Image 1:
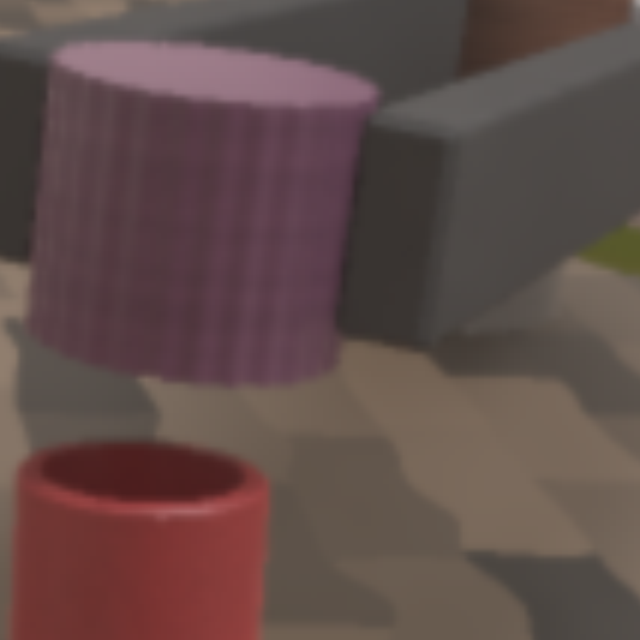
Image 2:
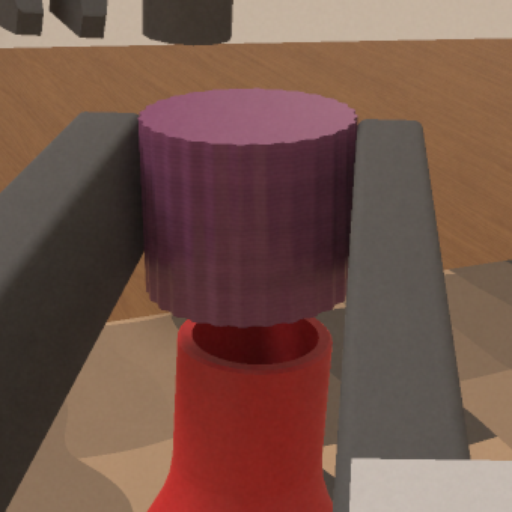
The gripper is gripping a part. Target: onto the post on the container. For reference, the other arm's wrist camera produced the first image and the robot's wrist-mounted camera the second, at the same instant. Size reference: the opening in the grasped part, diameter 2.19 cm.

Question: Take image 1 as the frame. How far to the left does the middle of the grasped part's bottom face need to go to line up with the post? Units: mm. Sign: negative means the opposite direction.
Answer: 2.7

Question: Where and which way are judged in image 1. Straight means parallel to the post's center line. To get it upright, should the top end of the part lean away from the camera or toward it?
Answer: away

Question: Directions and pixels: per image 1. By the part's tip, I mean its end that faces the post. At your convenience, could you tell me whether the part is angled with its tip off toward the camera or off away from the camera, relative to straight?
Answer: Away

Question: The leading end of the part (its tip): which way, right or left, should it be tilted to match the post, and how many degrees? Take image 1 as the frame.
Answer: Right, 3.6°

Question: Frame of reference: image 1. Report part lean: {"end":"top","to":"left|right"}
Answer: {"end":"top","to":"right"}

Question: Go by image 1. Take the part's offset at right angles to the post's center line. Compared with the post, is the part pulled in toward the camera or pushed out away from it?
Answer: Pushed out

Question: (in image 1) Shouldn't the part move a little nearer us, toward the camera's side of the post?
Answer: Yes

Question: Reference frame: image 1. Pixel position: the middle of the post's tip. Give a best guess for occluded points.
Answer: (142, 472)

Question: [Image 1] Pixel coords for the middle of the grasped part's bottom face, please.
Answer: (182, 339)

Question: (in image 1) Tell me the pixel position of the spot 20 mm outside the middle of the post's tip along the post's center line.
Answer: (155, 228)

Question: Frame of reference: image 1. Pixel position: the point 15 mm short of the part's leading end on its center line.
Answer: (204, 159)

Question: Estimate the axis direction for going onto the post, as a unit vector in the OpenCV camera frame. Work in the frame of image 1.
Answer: [-0.04, 0.96, 0.29]

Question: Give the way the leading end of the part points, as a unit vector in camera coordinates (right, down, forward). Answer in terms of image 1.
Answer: [-0.11, 0.94, 0.31]

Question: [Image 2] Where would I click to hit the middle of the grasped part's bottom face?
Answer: (251, 281)

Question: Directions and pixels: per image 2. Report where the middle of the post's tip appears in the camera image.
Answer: (255, 334)

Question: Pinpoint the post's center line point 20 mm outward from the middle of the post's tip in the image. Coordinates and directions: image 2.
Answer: (265, 194)

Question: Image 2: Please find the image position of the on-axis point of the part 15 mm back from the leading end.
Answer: (250, 169)

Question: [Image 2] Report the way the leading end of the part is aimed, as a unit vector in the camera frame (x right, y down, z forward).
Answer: [-0.04, 0.95, 0.32]

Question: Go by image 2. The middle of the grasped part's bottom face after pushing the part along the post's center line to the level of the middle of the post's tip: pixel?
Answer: (247, 352)

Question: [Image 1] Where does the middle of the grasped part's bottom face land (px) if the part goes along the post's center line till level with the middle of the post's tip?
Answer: (176, 457)

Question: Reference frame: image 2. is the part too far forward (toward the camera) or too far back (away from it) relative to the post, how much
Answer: too far forward, 5.4 mm

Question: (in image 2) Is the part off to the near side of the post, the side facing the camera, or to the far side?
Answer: near
